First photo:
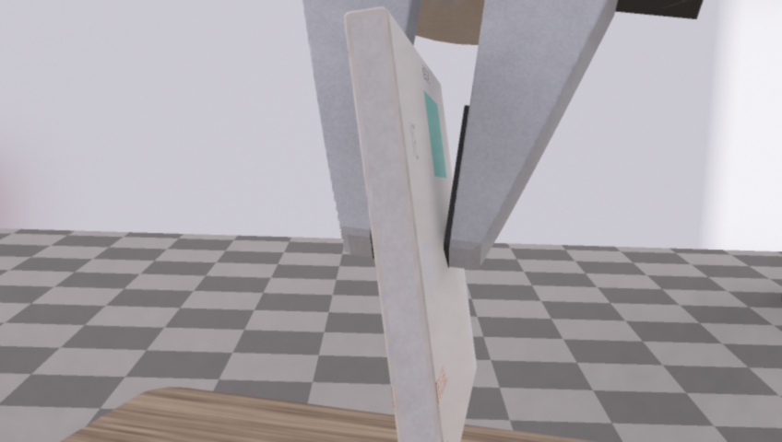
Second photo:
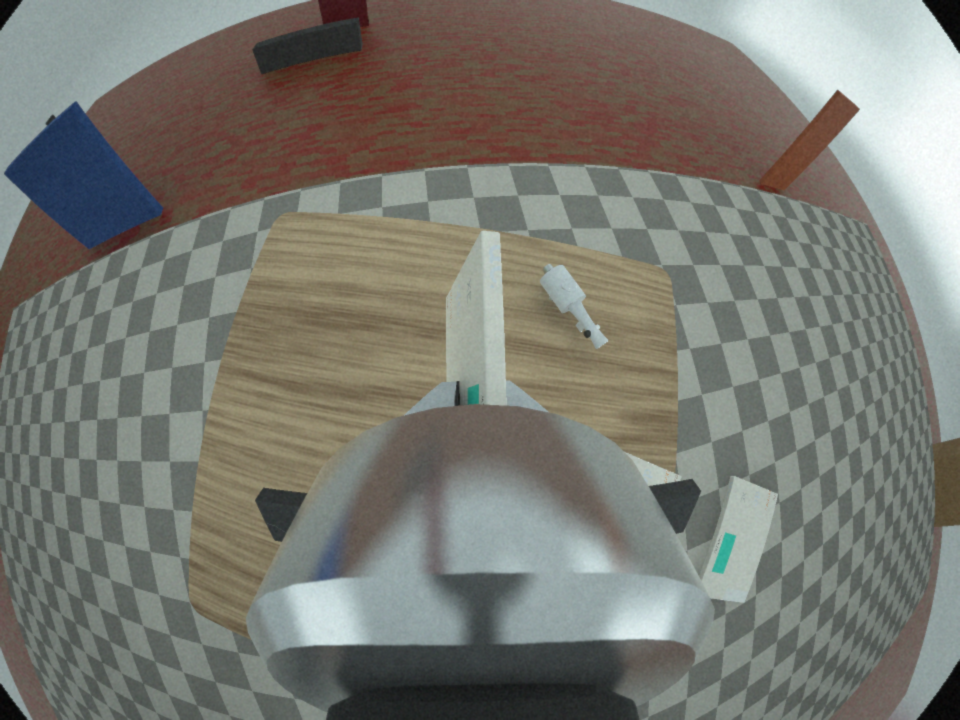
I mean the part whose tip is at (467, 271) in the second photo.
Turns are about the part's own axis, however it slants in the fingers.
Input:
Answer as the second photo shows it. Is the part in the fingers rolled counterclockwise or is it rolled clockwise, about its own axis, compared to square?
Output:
clockwise
